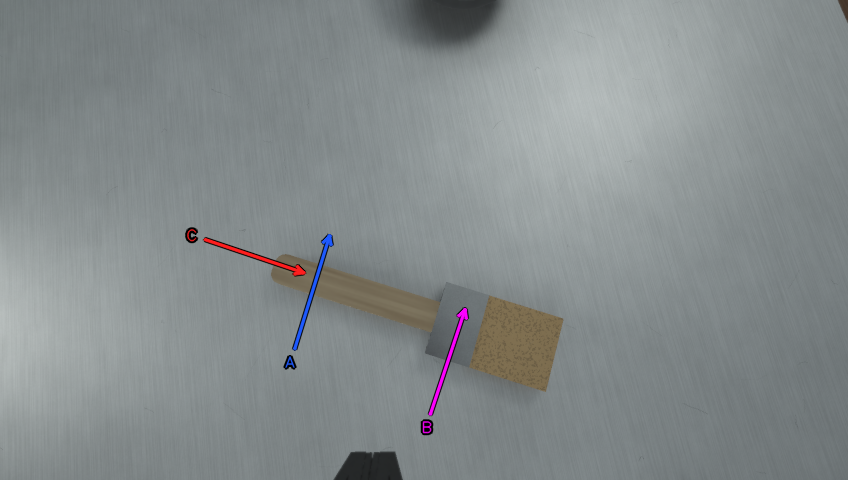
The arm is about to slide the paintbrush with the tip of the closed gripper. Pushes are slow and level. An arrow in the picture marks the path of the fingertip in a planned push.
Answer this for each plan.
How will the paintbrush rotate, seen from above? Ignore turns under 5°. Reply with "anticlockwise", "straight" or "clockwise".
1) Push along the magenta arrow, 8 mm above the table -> anticlockwise
